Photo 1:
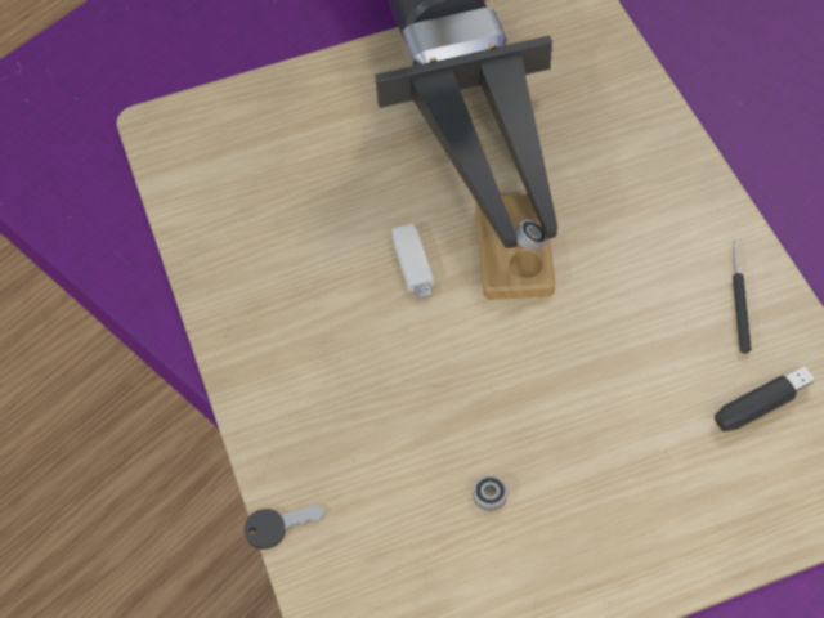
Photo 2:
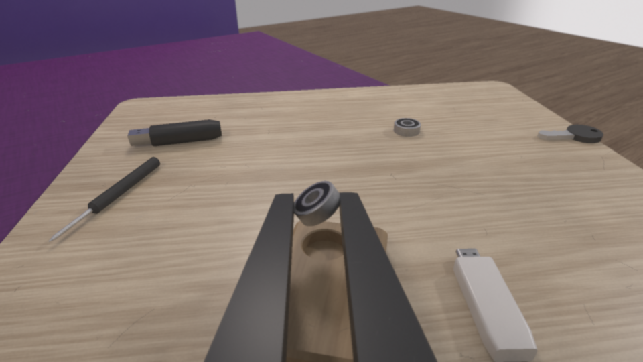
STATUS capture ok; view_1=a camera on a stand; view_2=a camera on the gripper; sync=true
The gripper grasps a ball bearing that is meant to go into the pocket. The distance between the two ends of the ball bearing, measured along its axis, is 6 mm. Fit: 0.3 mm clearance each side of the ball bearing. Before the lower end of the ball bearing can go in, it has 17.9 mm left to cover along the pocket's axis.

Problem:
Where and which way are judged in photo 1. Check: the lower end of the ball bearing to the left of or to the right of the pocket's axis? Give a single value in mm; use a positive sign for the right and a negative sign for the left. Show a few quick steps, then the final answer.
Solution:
Lower end at x=528, y=238, pocket at x=525, y=263
Gap along the axis ≈ 17.9 mm
Pushed straight in, it lands at x=526, y=259
Its miss has a component of 0.6 px to the right
Scale that way ≈ 1.95 px/mm
Offset = 0.6 / 1.95 = 0.3 mm
So: +0.3

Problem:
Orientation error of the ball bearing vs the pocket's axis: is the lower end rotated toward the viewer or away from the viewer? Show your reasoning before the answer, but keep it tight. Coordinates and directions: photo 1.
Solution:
Lower end at x=528, y=238
10 mm back along its center line: x=538, y=226
If it were straight, that would be at x=528, y=226
The difference has a component of 2.8 px away from the viewer
At about 1.6 px/mm, that's 2.8 / 1.6 = 1.7 mm
Its tail end leans asin(1.7 / 10) = 10° that way, so its lower end points toward the viewer
So: toward

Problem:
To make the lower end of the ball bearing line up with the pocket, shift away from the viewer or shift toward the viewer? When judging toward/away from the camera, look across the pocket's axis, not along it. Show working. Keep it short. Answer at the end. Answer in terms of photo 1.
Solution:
Photo 1: lower end at x=528, y=238, pocket at x=525, y=263
Photo 2: lower end at x=321, y=208, pocket at x=324, y=243
Let g be the gap along the axis, d the offset away from photo 1's camera, and s the offset to the right in photo 1
s ≈ 0.3 mm
In photo 1 it looks 12.5 mm out along the axis: 0.58 g + 0.81 d = 12.5
In photo 2 it looks 12.0 mm out along the axis: 0.76 g - 0.62 d + 0.22 s = 12.0
Solving: g = 17.9 mm, d = 2.6 mm
So: toward

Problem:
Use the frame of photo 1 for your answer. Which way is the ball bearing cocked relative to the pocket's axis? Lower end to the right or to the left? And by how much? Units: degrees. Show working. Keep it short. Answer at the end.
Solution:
Lower end at x=528, y=238
10 mm back along its center line: x=538, y=226
If it were straight, that would be at x=528, y=226
The difference has a component of 10.0 px to the right
At about 2.01 px/mm, that's 10.0 / 2.01 = 5.0 mm
Its tail end leans asin(5.0 / 10) = 30° that way, so its lower end points to the left
So: left, 30°
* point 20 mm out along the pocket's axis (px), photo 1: x=527, y=240
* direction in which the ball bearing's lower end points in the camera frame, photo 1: [-0.48, 0.59, 0.65]
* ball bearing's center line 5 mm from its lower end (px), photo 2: x=313, y=198
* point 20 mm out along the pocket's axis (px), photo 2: x=324, y=199
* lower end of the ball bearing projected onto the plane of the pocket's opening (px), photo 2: x=321, y=248
